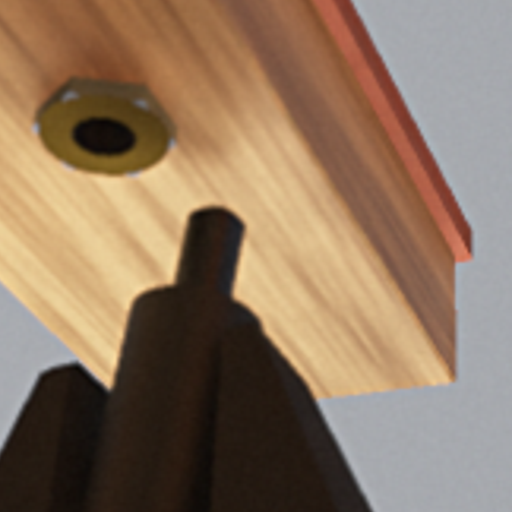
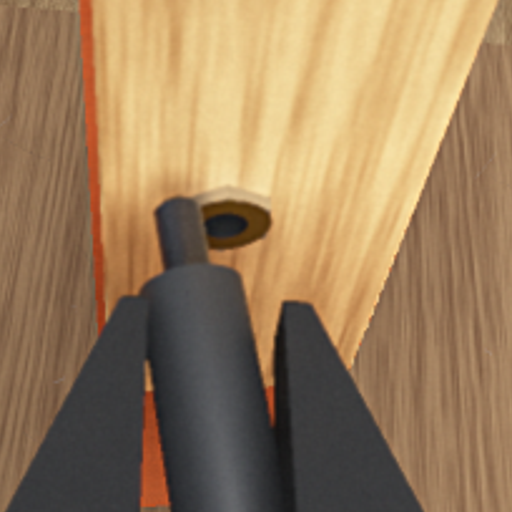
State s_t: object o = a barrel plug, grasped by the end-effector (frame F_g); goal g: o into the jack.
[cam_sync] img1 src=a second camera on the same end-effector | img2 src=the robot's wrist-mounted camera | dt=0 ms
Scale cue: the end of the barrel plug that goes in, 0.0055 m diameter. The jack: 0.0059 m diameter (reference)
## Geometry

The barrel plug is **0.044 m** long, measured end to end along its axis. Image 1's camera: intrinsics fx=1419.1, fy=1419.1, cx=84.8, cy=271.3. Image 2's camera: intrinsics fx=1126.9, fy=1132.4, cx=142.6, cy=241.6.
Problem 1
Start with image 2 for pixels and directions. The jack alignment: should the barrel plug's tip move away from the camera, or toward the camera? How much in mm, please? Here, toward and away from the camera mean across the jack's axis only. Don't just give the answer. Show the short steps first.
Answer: Image 2: tip at [175, 204], jack at [224, 225]
Image 1: tip at [217, 216], jack at [103, 136]
Let g be the gap along the axis, d the offset away from image 2's camera, and s the offset to the right in image 2
s ≈ -5.7 mm
In image 2 it looks -3.0 mm out along the axis: 0.85 g + 0.52 d + 0.01 s = -3.0
In image 1 it looks 5.7 mm out along the axis: 0.8 g - 0.47 d + 0.37 s = 5.7
Solving: g = 3.3 mm, d = -11.0 mm
Final answer: away, 11.0 mm

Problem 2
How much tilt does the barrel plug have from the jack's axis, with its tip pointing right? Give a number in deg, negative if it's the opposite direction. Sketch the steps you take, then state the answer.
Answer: Tip at [175, 204]
30 mm back along its center line: [219, 453]
If it were straight, that would be at [193, 453]
The difference has a component of 25.6 px right
At about 9.76 px/mm, that's 25.6 / 9.76 = 2.6 mm
Its rear end leans asin(2.6 / 30) = 5° that way, so its tip points left
Final answer: -5

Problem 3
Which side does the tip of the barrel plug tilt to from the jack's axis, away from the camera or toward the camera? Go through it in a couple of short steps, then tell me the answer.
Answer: If it were straight, the barrel plug would be seen about 57° from end-on
It's seen about 60° from end-on
Its rear end leans 60 - 57 = 3° away from the camera, so its tip points toward the camera
Final answer: toward
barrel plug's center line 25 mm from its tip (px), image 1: [166, 467]
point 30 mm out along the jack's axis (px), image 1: [59, 443]
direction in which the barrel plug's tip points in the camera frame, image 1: [0.21, -0.84, 0.49]
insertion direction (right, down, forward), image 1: [0.12, -0.85, 0.52]
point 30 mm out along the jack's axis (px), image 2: [247, 455]
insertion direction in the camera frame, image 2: [-0.05, -0.86, 0.51]
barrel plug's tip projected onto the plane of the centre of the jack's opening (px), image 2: [173, 181]
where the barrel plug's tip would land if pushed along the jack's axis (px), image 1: [220, 187]
